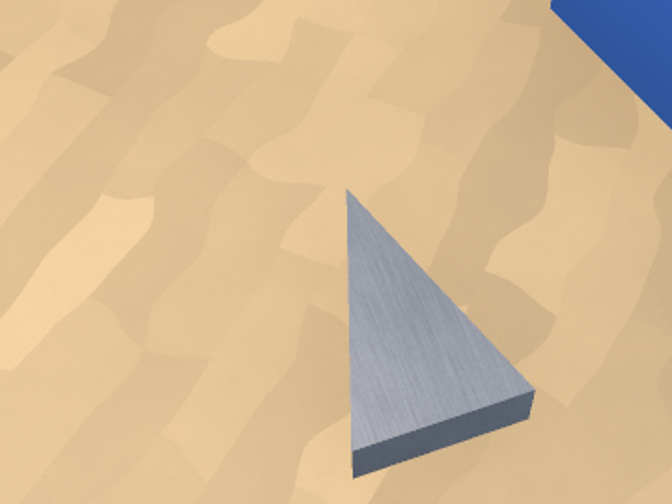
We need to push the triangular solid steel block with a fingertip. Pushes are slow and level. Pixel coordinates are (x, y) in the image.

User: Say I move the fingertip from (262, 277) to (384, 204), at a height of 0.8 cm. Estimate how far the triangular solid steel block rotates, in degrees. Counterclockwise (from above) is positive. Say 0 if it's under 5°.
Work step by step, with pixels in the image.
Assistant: In the image, it goes mostly right.
The center of mass is at (408, 350).
The push's line passes above the center of mass.
Pushing right, above the center of mass, turns it clockwise.
Answer: -17
